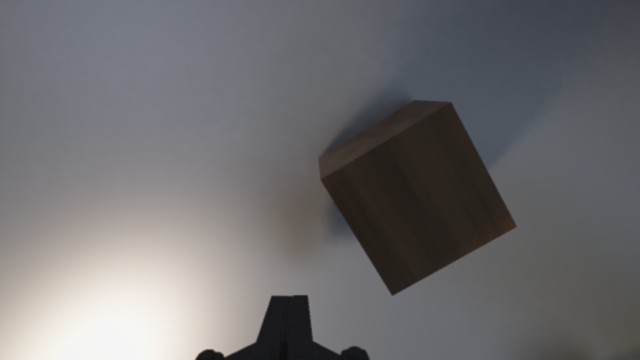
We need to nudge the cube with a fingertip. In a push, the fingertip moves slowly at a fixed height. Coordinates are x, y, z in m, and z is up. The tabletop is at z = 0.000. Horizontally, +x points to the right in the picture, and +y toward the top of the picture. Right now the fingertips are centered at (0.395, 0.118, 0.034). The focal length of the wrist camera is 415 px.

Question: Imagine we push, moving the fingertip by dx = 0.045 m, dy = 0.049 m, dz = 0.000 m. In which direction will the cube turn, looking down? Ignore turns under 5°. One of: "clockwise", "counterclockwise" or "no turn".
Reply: no turn
